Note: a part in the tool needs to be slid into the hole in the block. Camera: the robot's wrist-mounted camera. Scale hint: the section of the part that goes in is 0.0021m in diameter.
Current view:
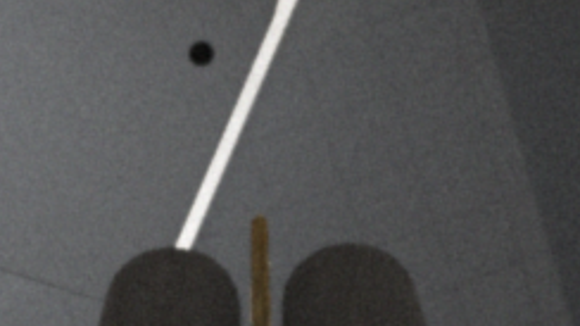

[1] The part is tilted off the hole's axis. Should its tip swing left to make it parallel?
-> yes

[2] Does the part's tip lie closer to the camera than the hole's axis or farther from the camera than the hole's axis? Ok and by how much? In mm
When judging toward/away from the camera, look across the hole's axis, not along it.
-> 0.8 mm closer

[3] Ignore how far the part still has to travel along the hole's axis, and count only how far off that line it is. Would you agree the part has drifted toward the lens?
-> Yes

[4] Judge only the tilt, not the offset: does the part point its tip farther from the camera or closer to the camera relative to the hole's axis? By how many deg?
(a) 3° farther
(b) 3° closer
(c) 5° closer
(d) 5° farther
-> a

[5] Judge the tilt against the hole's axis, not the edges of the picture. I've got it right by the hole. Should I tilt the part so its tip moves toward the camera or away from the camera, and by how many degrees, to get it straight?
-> Tip toward the camera, 3°
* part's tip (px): (259, 214)
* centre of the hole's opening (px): (201, 53)
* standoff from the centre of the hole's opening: 84.8 mm
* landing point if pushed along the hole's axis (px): (201, 49)
